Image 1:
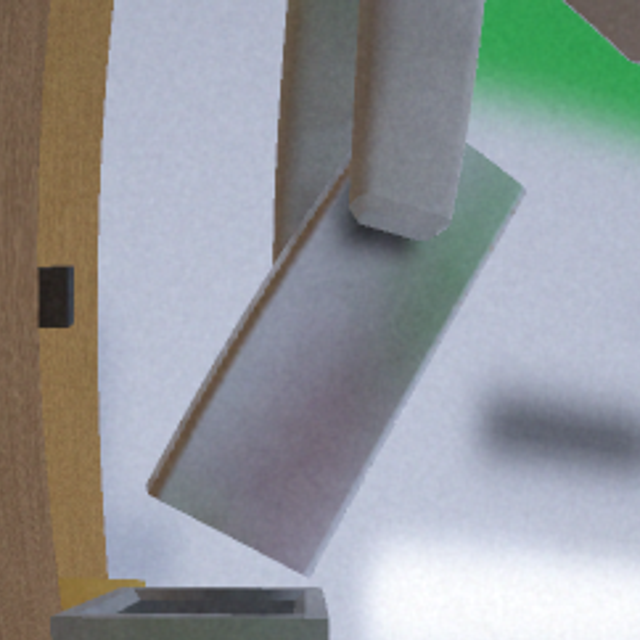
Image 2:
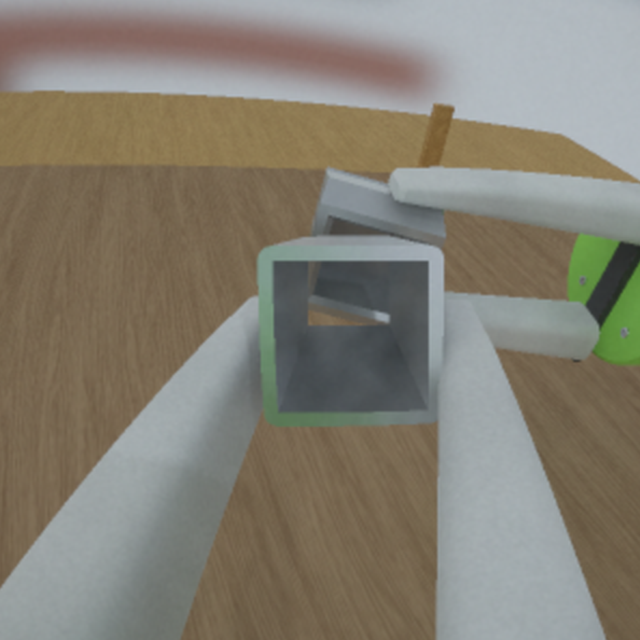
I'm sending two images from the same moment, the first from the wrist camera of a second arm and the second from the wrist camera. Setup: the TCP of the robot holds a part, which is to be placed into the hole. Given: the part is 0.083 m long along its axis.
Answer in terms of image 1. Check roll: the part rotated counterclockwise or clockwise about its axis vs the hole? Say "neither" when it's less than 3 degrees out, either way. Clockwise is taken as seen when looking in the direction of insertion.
counterclockwise
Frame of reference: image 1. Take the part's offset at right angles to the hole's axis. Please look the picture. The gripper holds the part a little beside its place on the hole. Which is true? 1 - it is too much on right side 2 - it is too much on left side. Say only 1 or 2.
1
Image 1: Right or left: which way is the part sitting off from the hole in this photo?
right
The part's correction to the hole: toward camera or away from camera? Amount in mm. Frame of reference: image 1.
Toward camera, 5.2 mm.
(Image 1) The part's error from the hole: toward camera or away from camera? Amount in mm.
Away from camera, 5.2 mm.
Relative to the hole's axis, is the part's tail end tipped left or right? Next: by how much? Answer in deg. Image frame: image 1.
28 degrees right
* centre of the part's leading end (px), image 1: [220, 527]
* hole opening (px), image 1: [205, 599]
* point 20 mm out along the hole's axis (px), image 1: [205, 483]
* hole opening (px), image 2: [366, 273]
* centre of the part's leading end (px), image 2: [348, 285]
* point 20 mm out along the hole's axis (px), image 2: [362, 309]
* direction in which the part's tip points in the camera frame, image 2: [-0.15, -0.05, 0.99]
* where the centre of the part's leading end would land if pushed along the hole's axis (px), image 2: [351, 264]
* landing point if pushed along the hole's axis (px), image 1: [220, 595]
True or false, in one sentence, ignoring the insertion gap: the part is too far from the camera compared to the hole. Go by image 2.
False, it is not too far from the camera.
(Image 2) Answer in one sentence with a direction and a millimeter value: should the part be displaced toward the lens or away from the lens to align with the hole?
It should be displaced 2.8 mm away from the lens.
